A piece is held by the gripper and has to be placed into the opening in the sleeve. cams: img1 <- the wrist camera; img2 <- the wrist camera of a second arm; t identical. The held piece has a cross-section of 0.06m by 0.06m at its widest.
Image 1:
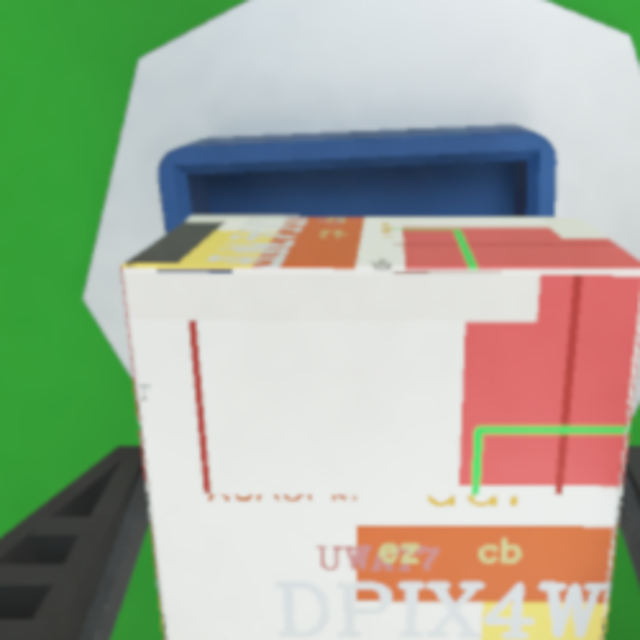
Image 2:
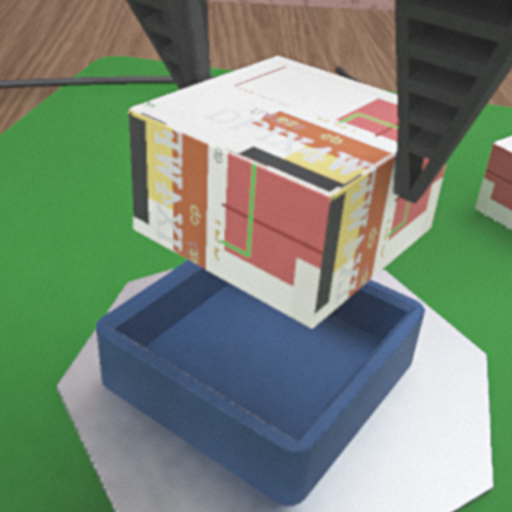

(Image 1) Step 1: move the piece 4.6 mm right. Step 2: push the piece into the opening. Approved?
Not yet. That move goes the wrong way. Roll the piece 3° counterclockwise, as seen from its rear end. Move the piece 4.6 mm left. Then guide it straight in.
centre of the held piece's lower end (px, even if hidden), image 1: (385, 396)
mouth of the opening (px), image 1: (364, 333)
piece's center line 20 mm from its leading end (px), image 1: (384, 447)
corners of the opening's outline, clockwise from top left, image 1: (184, 175), (529, 161), (522, 470), (224, 480)
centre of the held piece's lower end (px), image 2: (286, 230)
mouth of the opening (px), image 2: (267, 315)
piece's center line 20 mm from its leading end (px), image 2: (292, 167)
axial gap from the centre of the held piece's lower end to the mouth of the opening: 34.2 mm
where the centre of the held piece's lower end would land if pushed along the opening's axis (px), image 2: (278, 321)
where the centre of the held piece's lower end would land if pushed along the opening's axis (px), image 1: (386, 334)

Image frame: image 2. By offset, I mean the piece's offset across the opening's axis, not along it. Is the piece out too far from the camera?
No

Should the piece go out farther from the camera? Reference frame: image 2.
Yes
